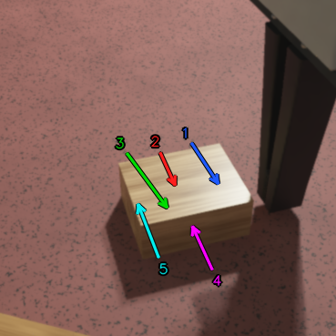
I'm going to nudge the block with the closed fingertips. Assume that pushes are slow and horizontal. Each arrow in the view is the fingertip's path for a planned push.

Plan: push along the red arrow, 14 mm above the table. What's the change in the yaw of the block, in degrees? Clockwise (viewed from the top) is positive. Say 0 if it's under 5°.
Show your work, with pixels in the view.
The push goes from (160, 153) to (174, 184).
In the view, it goes mostly down.
The center of mass is at (183, 198).
The push's line passes through the center of mass.
Pushing down, through the center of mass, slides it with almost no turn.
Answer: 0
